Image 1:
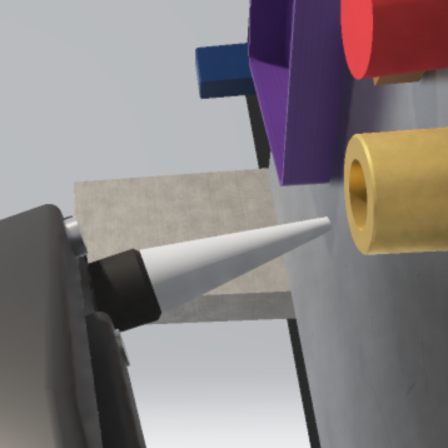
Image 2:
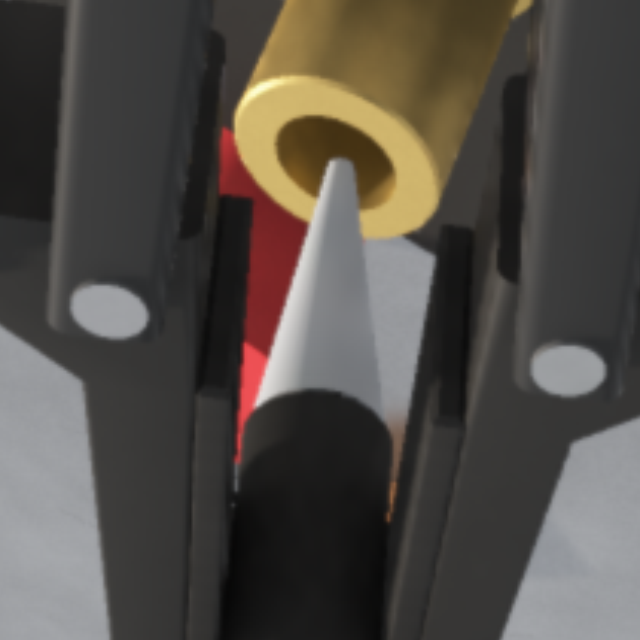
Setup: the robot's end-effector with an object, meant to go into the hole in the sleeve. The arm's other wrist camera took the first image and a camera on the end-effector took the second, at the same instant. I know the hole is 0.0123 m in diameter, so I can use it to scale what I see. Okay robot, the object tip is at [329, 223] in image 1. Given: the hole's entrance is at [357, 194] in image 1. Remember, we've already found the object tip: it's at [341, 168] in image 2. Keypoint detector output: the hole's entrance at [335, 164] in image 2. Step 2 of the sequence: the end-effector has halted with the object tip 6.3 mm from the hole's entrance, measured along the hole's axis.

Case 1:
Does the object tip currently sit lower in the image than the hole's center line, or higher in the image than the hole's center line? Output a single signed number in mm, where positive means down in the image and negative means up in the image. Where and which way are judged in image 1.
4.6

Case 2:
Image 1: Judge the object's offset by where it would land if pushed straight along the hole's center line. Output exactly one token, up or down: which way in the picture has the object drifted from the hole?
down

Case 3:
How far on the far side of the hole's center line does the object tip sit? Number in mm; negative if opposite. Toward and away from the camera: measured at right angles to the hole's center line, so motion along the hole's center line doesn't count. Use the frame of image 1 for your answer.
-6.3

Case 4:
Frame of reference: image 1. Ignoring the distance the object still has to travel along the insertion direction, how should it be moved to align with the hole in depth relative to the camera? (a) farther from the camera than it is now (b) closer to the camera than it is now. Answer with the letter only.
a

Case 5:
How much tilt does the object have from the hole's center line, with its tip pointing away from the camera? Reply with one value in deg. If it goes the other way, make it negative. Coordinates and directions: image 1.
1
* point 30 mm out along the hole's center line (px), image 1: [179, 206]
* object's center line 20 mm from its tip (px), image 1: [212, 262]
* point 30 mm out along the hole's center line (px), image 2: [231, 412]
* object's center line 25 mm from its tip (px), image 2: [322, 380]
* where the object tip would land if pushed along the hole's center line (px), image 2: [362, 117]
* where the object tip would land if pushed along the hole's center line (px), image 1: [369, 221]
